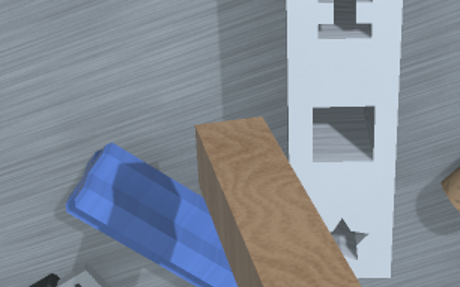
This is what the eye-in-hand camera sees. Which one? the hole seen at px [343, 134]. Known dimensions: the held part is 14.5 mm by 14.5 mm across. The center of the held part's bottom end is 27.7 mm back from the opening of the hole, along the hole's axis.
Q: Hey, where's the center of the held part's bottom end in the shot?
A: (230, 151)

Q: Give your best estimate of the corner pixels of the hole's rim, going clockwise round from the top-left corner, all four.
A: (312, 107), (375, 106), (373, 161), (312, 162)

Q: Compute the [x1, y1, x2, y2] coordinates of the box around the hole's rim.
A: [312, 106, 375, 162]

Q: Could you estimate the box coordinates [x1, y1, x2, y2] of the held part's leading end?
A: [194, 116, 264, 185]

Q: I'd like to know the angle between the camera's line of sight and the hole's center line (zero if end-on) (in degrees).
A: 27°

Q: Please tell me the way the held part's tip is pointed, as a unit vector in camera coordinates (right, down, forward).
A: [-0.24, -0.44, 0.87]

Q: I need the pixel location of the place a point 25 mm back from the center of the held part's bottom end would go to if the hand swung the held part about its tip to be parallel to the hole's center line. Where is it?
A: (225, 212)

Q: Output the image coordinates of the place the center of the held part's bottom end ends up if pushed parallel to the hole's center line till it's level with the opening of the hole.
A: (234, 96)

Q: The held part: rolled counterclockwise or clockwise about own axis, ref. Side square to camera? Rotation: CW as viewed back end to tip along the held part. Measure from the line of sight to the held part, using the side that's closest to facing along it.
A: Clockwise

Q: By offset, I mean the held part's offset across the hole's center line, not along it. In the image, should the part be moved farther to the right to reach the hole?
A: Yes

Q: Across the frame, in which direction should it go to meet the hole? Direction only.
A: right

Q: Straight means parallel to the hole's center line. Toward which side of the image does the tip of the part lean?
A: Left

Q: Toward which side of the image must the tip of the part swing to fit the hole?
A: Right

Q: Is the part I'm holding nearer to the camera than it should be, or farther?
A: It's nearer than it should be.

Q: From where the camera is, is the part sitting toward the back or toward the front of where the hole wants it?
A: front
